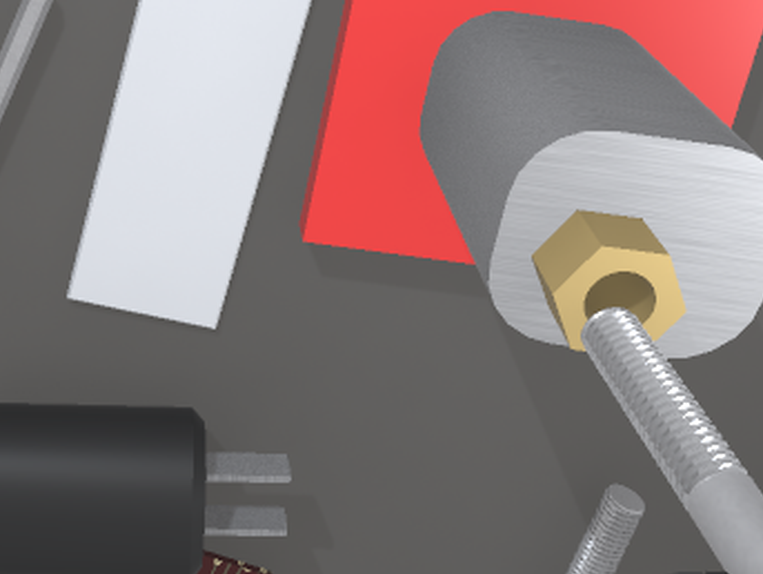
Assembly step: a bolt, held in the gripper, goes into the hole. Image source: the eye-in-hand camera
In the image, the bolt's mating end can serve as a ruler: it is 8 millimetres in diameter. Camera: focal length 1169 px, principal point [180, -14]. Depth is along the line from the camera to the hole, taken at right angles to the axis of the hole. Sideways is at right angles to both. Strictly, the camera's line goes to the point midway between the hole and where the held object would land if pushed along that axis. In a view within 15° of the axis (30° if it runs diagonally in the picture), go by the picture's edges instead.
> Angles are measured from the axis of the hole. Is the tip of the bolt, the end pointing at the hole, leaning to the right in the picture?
No
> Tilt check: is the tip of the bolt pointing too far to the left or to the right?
left
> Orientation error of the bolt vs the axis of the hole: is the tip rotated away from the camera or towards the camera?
Towards
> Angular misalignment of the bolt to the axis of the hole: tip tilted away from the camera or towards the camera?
Towards
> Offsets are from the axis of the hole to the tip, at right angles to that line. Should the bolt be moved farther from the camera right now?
No
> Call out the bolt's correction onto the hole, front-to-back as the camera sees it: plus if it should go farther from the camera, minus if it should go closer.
-1.3 mm
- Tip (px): [608, 329]
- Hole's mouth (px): [619, 302]
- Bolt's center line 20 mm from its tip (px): [685, 444]
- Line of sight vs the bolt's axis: 47°
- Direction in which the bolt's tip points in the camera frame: [-0.11, -0.40, 0.91]
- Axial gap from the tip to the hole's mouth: 0.0020 m
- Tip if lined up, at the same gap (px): [625, 311]
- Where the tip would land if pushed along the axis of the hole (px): [603, 321]
